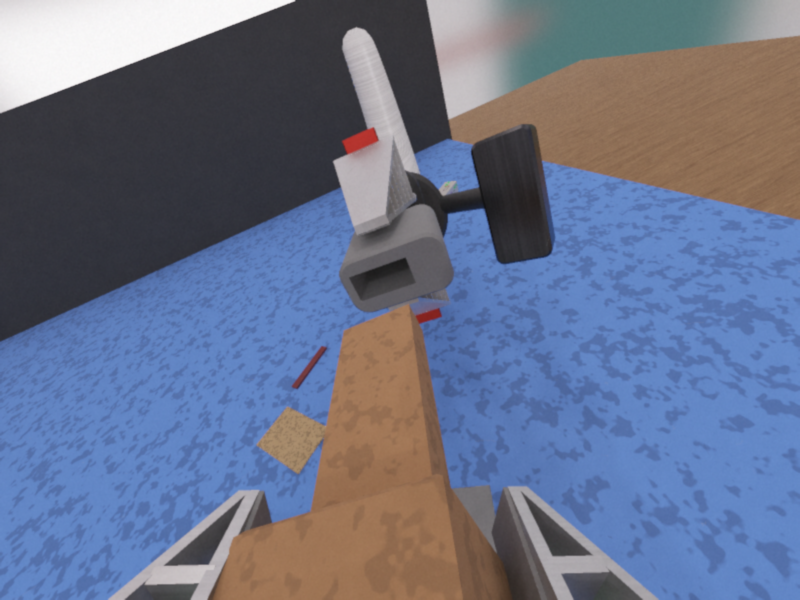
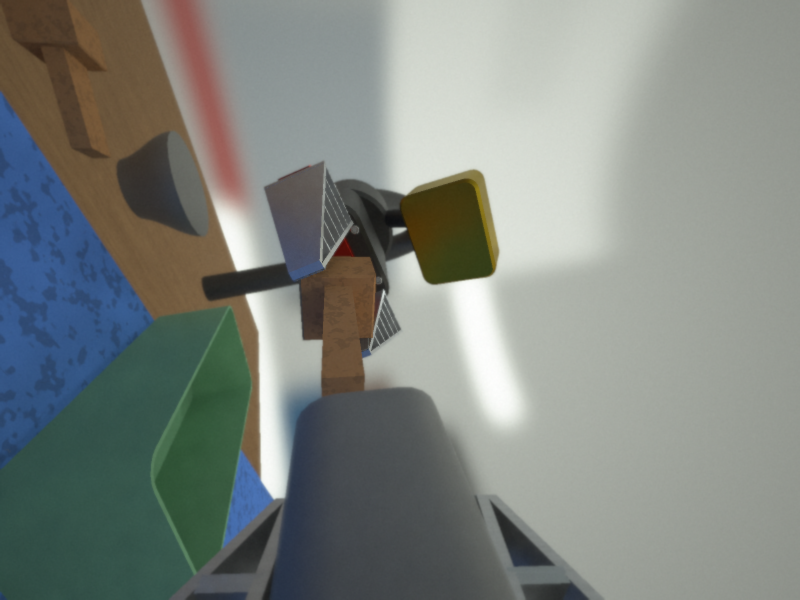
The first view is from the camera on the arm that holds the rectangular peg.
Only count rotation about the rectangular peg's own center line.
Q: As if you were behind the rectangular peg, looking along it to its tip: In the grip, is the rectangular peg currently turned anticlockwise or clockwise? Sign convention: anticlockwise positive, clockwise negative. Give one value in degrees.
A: 26

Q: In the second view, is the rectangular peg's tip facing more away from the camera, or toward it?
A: Toward

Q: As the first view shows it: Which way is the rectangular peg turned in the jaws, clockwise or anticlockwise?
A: Anticlockwise
